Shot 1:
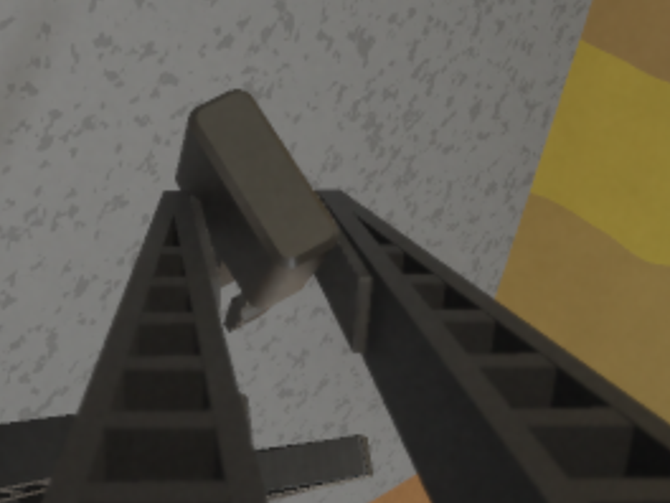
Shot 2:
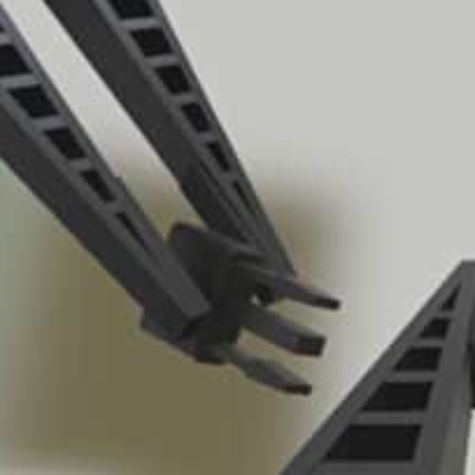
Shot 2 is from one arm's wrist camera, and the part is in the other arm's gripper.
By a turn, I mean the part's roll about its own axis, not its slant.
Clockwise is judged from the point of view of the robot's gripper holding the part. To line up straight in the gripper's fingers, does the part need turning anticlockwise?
no
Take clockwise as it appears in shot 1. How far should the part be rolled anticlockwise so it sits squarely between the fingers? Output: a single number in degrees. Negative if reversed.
-28
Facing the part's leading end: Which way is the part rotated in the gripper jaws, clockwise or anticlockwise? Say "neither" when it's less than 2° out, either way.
clockwise
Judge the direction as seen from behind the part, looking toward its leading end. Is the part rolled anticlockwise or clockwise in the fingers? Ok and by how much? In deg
28° anticlockwise
